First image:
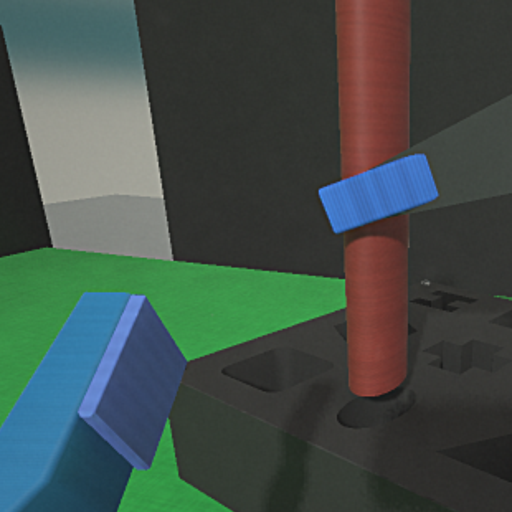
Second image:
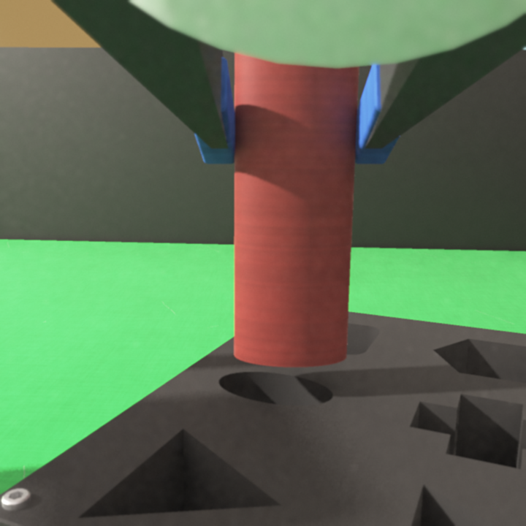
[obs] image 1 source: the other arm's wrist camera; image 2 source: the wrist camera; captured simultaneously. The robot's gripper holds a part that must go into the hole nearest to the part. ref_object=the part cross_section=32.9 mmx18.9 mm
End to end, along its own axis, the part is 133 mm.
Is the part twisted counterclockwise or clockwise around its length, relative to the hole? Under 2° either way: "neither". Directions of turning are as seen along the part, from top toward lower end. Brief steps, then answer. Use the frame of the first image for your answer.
Across its lower end, its midline runs from (353, 372) to (404, 379)
Matched to the hole, that would run from (359, 369) to (399, 383)
So it's rolled about 22° counterclockwise
So: counterclockwise
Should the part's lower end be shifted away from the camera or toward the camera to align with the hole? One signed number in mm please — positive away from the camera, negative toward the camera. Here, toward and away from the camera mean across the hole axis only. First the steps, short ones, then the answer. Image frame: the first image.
The first image: lower end at (378, 376), hole at (378, 406)
The second image: lower end at (290, 355), hole at (274, 387)
Let g be the gap along the axis, d the offset away from the first image's camera, and s the offset to the right in the first image
s ≈ 0.3 mm
In the first image it looks 10.7 mm out along the axis: 0.88 g + 0.47 d = 10.7
In the second image it looks 4.4 mm across the axis (right is positive): 0.94 d + 0.33 s = 4.4
Solving: g = 9.7 mm, d = 4.6 mm
So: -4.6
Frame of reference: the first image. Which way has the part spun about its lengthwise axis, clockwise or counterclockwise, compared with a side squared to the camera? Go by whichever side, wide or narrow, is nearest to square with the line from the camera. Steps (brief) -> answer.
Across its lower end, its midline runs from (353, 372) to (404, 379)
Square to the camera, that would run from (352, 376) to (405, 375)
So it's rolled about 19° clockwise
So: clockwise
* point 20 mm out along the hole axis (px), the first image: (377, 354)
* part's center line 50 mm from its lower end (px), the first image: (377, 235)
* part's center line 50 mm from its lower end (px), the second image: (294, 182)
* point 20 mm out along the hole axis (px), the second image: (275, 322)
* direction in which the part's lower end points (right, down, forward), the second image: [-0.01, 0.98, 0.21]
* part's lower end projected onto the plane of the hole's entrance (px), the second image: (289, 386)
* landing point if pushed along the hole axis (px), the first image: (379, 400)
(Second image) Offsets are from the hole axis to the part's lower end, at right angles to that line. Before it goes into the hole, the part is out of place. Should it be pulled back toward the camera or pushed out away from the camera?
Pulled back
